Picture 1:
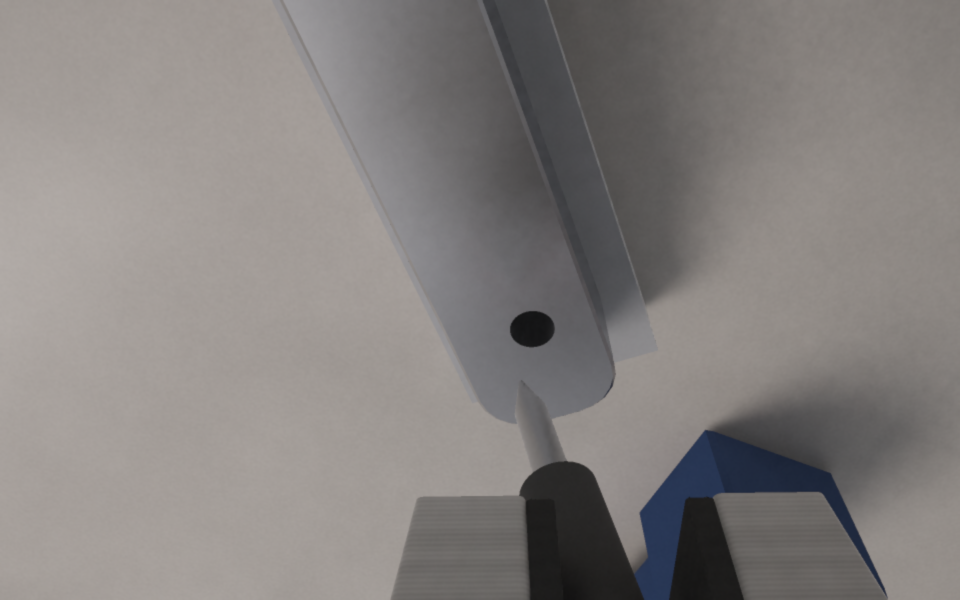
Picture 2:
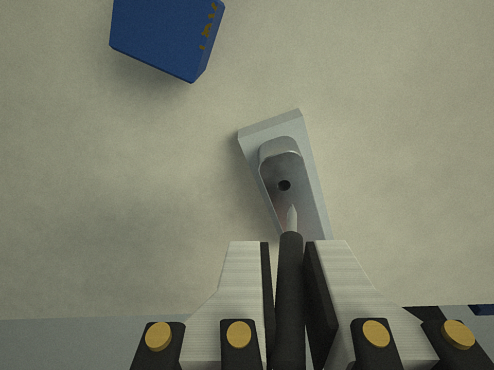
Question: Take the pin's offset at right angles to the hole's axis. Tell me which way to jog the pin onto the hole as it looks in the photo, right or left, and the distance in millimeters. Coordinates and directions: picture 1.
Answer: Right, 1.8 millimeters
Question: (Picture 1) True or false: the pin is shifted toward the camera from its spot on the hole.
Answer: True
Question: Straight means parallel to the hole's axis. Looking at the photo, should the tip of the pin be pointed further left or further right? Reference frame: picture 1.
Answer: It should be pointed further right.
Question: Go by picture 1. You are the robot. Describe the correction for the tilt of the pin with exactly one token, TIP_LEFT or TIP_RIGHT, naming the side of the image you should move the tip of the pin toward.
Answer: TIP_RIGHT
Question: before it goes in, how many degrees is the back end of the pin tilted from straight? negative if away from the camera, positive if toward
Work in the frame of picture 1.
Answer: +2°
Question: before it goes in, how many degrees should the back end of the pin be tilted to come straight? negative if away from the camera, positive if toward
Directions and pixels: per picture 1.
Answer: -2°
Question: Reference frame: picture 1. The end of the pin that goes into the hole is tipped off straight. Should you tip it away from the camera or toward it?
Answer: toward
